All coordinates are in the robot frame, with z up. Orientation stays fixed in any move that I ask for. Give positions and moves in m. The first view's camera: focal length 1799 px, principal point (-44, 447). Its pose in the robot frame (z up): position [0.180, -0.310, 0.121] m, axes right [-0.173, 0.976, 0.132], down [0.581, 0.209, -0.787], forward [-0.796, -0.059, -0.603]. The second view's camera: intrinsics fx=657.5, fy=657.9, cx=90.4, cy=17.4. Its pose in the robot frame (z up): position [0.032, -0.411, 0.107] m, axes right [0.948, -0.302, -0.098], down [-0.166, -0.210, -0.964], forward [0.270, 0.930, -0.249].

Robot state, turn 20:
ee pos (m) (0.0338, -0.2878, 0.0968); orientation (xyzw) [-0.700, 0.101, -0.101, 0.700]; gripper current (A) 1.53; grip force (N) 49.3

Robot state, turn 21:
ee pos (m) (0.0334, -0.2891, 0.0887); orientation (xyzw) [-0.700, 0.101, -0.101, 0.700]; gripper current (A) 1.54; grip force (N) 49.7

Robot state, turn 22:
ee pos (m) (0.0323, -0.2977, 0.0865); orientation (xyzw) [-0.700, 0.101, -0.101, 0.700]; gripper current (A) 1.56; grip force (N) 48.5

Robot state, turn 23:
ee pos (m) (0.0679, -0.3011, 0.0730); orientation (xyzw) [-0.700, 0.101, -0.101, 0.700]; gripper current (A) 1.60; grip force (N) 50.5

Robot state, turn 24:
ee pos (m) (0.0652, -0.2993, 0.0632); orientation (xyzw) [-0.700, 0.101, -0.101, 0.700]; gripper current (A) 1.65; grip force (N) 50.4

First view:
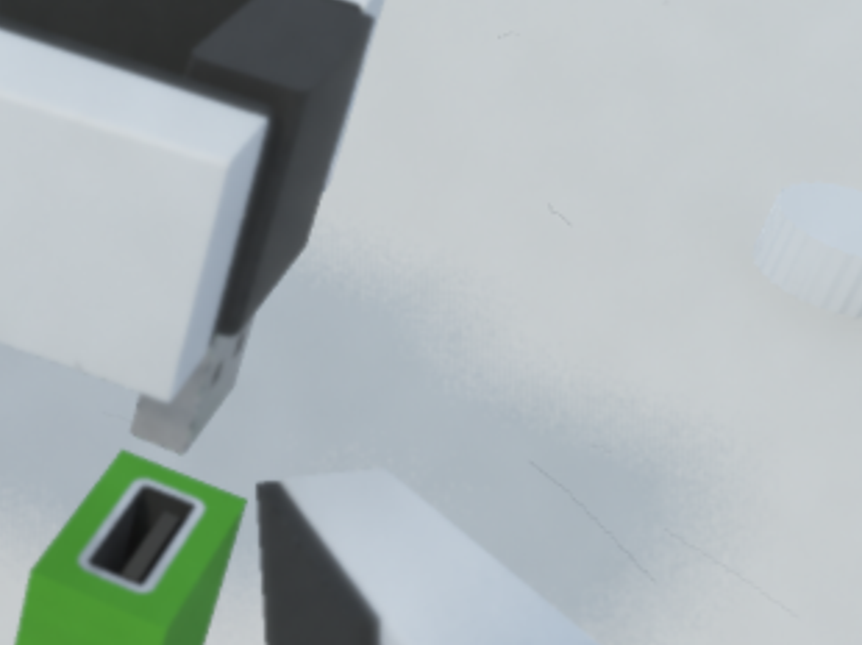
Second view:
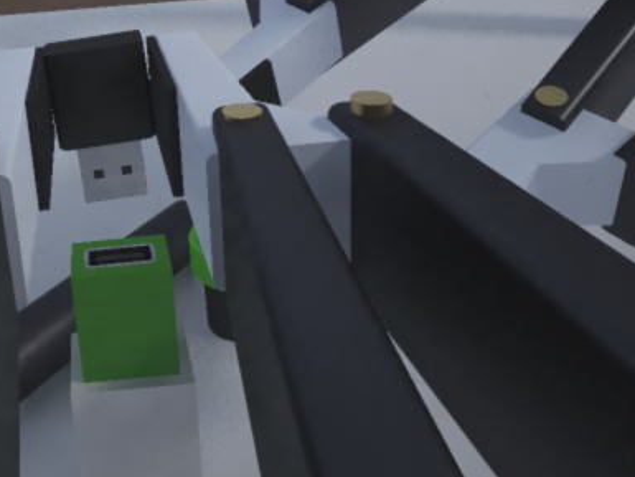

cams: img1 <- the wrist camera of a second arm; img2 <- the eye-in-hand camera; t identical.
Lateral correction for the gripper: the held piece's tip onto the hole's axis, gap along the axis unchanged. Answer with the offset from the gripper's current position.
(-0.0008, -0.0006, 0.0000)
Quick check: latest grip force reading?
50.4 N
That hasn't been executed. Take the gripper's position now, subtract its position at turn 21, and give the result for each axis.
(0.0318, -0.0102, -0.0255)
